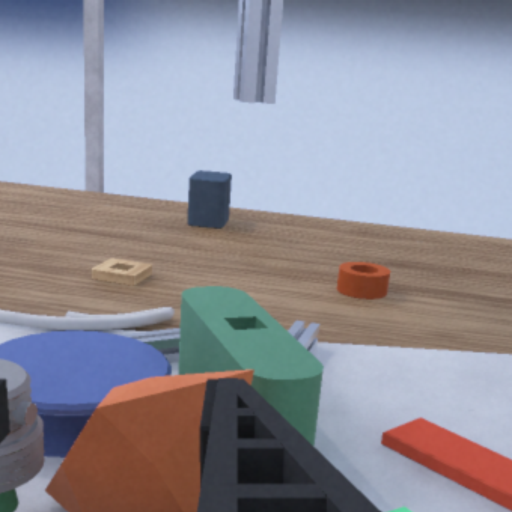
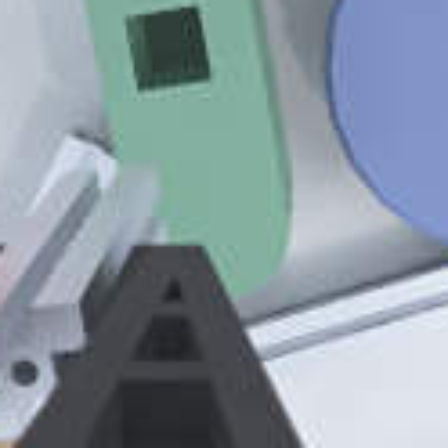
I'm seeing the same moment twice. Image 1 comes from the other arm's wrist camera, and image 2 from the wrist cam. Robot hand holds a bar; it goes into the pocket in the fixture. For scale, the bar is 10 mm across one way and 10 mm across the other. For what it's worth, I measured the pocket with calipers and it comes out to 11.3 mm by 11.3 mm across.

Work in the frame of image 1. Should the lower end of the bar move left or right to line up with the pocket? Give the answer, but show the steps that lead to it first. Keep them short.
Tip at (253, 101), pocket at (245, 323)
Gap along the axis ≈ 67.1 mm
Pushed straight in, it lands at (239, 313)
Its miss has a component of 7.3 px left
Scale that way ≈ 3.05 px/mm
Offset = 7.3 / 3.05 = 2.4 mm
Answer: Right

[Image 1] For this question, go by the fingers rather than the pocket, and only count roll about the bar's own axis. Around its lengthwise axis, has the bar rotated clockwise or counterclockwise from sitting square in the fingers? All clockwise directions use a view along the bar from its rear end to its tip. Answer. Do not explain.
Counterclockwise

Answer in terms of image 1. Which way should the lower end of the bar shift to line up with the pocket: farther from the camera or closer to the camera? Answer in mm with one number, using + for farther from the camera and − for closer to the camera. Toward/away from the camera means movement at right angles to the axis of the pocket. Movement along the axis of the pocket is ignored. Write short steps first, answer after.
Tip at (253, 101), pocket at (245, 323)
Gap along the axis ≈ 67.1 mm
Pushed straight in, it lands at (239, 313)
Its miss has a component of 9.2 px farther from the camera
Scale that way ≈ 1.01 px/mm
Offset = 9.2 / 1.01 = 9.1 mm
Answer: -9.1

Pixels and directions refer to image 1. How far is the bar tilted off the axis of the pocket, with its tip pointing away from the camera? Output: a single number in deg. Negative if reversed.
0

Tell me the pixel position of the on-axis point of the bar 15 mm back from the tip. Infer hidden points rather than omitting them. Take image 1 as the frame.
(257, 47)

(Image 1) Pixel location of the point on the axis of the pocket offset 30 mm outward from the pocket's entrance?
(252, 231)

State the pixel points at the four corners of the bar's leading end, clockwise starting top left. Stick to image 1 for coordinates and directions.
(233, 99), (264, 100), (275, 103), (243, 102)

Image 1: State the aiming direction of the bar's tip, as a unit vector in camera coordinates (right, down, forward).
[-0.07, 0.91, 0.40]

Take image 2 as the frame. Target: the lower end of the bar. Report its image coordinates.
(116, 211)

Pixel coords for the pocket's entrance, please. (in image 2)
(168, 48)

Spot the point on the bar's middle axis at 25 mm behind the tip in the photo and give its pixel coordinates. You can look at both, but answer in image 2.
(82, 271)

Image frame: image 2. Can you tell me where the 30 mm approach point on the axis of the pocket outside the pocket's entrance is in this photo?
(146, 77)

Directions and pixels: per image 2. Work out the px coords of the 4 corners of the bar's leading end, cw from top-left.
(63, 173), (154, 160), (169, 249), (79, 261)

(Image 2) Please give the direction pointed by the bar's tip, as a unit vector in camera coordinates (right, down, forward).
[0.00, -0.24, 0.97]

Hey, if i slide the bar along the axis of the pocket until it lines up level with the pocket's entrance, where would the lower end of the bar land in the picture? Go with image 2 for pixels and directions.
(173, 111)

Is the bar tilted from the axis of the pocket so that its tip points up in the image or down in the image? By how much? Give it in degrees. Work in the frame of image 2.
0°
